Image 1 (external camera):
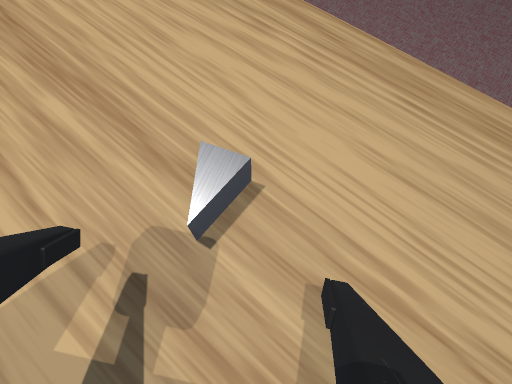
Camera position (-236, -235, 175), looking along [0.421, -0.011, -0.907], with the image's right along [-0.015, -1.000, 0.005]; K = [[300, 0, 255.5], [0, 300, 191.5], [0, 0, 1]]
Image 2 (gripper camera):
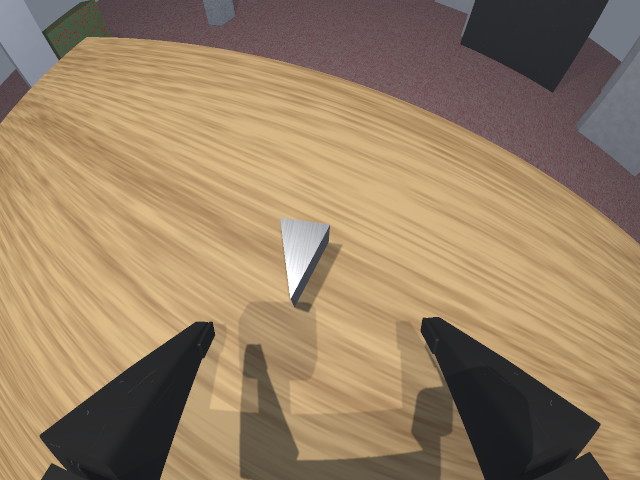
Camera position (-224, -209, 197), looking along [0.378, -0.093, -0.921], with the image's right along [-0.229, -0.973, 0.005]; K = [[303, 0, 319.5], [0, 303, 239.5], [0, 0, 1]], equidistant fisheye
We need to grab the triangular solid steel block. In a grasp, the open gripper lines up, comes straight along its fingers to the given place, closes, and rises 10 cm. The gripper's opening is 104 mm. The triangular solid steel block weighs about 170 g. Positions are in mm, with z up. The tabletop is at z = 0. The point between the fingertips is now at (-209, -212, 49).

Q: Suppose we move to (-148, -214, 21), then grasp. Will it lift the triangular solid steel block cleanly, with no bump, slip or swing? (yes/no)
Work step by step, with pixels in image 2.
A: Open fingertips: (219, 240) and (380, 238)
Their height above the table: 21 mm
Way in: clear.
The fingers overlap it by 14 mm from their tips.
Width at the pads: 26 mm
Once gripped, the pads press on it about 20° from head-on.
Weight: about 170 g
Center of mass: (301, 253)
The pads can hold that.
Answer: yes
